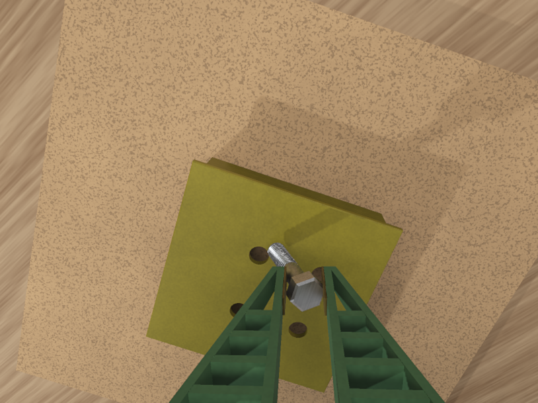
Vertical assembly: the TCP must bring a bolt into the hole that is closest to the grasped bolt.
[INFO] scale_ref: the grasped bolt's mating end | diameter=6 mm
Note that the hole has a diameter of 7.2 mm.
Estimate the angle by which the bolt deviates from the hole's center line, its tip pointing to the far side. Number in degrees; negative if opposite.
4
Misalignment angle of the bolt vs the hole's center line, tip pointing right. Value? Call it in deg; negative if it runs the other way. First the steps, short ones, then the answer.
Tip at (275, 250)
30 mm back along its center line: (308, 295)
If it were straight, that would be at (269, 299)
The difference has a component of 38.5 px right
At about 3.65 px/mm, that's 38.5 / 3.65 = 10.5 mm
Its back end leans asin(10.5 / 30) = 20° that way, so its tip points left
Answer: -20
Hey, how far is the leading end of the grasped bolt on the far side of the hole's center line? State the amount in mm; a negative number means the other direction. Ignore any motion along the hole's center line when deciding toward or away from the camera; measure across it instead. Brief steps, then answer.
Tip at (275, 250), hole at (258, 255)
Gap along the axis ≈ 2.9 mm
Pushed straight in, it lands at (276, 246)
Its miss has a component of 12.1 px to the near side
Scale that way ≈ 2.54 px/mm
Offset = 12.1 / 2.54 = 4.8 mm
Answer: -4.8
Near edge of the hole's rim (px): (260, 246)
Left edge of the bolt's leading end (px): (267, 249)
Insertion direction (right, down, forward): [0.07, -0.33, 0.94]
